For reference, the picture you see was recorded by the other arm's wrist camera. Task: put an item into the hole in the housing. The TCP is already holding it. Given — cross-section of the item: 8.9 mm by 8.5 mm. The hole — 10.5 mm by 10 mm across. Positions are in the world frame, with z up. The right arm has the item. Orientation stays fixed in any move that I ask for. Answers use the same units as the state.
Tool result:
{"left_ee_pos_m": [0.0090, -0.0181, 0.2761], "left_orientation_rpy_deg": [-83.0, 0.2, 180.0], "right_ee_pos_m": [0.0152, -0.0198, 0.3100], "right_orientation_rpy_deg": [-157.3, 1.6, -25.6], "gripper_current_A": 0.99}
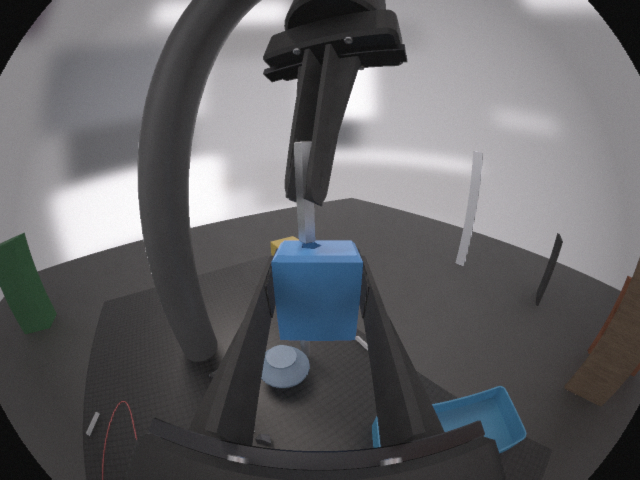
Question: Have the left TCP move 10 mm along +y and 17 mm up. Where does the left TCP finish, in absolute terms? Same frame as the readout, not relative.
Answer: [0.0090, -0.0081, 0.2931]
